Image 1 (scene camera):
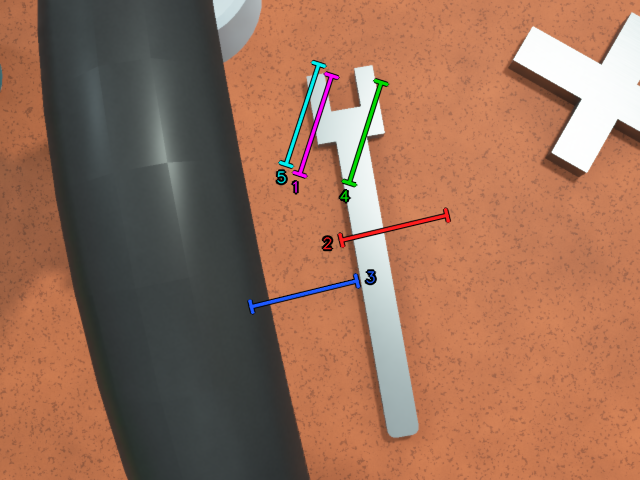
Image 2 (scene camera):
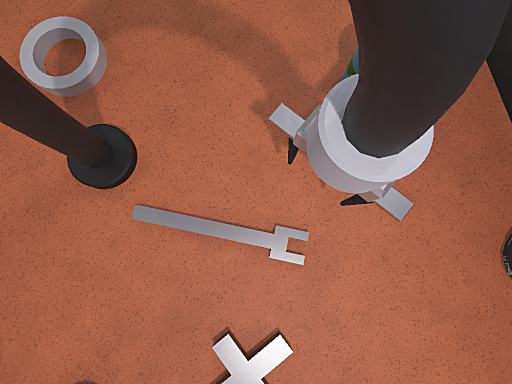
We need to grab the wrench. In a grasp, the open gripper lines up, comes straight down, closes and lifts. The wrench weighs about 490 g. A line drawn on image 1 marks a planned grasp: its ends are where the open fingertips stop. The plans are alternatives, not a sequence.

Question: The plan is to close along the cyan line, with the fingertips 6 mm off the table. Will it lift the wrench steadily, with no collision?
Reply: No.

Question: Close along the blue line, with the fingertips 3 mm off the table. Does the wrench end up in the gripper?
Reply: No

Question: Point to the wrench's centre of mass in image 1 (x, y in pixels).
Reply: (367, 234)

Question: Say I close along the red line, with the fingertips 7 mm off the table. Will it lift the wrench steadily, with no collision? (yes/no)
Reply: yes
